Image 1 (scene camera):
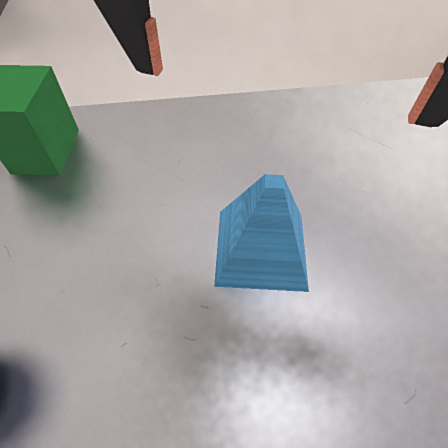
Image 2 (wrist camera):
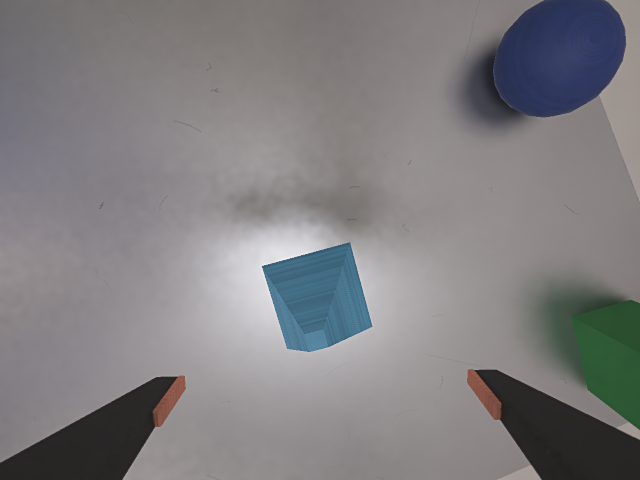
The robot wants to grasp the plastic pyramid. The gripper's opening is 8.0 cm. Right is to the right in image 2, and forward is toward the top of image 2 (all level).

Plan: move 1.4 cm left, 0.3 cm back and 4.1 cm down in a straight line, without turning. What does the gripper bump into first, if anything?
Nothing
